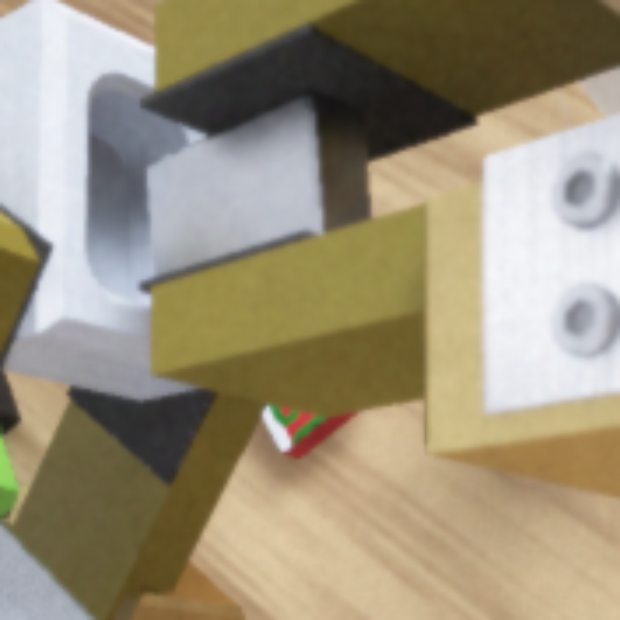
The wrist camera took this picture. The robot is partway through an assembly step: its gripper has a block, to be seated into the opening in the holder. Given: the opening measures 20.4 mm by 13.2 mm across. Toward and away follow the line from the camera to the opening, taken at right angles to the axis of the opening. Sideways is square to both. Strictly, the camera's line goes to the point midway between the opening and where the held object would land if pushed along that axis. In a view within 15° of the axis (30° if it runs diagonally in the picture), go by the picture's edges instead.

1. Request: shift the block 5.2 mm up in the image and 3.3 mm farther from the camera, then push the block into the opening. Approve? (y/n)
No. Tilt the block's back end 2.2 degrees down in the image, pivoting on its leading end. Turn it 4.1 degrees clockwise, as seen from its back end. Then make that move, and slide it straight in.
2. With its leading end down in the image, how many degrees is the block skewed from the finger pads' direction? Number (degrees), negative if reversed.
2.5
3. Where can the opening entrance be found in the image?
[148, 198]
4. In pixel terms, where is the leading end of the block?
[178, 247]
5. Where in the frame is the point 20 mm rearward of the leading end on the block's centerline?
[333, 186]
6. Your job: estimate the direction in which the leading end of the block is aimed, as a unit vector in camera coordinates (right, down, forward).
[-0.74, 0.06, 0.67]
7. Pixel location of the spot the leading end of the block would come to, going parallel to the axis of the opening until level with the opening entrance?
[144, 258]
